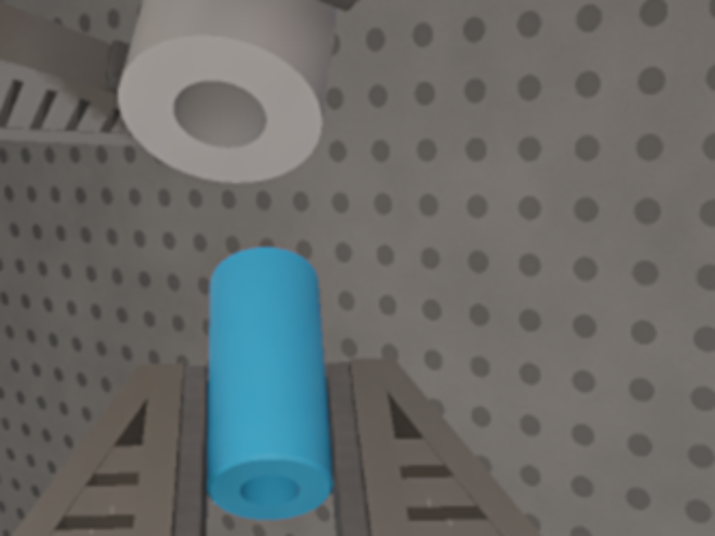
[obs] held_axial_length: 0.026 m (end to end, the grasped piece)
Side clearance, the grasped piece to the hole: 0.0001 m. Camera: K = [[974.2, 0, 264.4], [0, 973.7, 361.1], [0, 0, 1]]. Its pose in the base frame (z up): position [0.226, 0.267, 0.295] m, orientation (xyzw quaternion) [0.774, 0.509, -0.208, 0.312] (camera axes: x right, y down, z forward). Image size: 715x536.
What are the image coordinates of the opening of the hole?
(219, 115)
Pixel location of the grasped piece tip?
(264, 285)
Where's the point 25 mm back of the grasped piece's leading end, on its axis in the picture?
(269, 485)
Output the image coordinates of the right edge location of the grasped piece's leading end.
(317, 290)
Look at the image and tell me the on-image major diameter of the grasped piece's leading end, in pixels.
108 px
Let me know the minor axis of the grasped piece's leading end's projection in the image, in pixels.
73 px
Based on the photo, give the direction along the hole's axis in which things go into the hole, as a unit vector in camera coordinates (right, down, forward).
[0.13, -0.87, 0.48]
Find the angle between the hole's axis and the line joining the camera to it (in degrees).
48°
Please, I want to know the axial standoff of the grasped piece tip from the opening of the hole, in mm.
27.8 mm
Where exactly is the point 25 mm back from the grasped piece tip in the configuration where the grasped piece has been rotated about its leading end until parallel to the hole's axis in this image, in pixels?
(230, 501)
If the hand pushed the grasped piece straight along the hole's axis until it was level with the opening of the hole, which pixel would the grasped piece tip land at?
(294, 96)
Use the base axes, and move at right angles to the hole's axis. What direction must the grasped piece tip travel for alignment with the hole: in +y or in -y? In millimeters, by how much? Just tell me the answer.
-y, 9.7 mm
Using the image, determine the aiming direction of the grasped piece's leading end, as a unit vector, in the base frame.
[-0.74, -0.21, -0.64]
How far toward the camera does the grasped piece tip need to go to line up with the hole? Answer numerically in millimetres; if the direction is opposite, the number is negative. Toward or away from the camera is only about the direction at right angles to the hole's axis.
-5.8
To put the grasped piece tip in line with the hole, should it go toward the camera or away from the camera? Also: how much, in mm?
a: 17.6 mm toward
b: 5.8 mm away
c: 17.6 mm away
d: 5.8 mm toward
b
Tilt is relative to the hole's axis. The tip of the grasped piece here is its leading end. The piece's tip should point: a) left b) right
b
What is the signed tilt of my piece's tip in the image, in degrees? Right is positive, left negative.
-7°
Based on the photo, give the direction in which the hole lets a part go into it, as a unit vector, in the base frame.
[-0.75, 0.00, -0.67]
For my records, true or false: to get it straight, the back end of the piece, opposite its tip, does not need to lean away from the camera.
False
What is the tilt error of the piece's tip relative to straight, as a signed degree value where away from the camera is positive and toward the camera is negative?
+10°
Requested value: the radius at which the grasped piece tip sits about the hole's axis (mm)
10.5 mm
